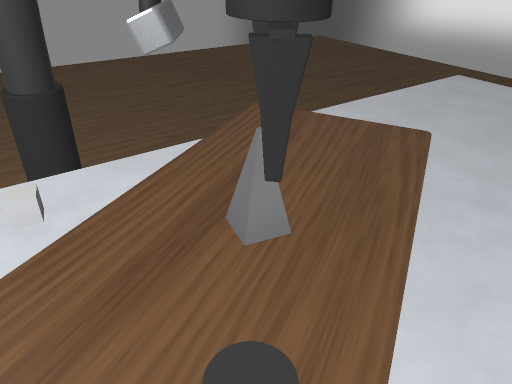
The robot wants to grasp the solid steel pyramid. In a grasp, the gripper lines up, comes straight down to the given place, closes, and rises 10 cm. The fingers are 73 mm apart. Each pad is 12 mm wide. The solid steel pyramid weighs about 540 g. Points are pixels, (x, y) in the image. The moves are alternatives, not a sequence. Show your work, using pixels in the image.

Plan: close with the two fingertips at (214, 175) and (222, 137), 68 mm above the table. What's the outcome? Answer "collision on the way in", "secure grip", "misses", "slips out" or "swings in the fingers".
Way in: clear.
Between the pads: nothing. They close 18 mm to the side of it.
Answer: misses

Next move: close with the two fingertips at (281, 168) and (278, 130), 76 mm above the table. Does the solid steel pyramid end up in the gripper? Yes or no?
Way in: clear.
Between the pads: nothing. They close 3 mm to the side of it.
Answer: No
